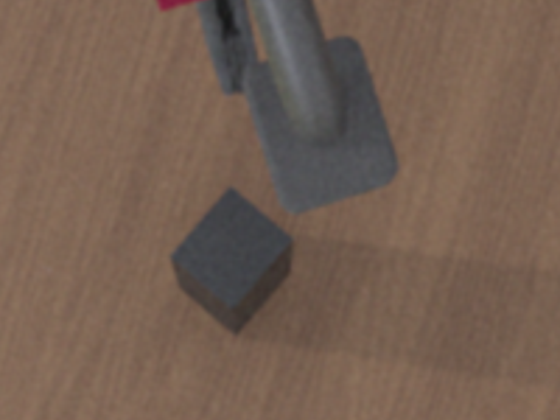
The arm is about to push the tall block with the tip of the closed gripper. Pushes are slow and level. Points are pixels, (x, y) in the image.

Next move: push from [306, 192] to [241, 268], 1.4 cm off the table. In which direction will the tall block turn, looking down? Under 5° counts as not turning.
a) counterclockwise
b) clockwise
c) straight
c
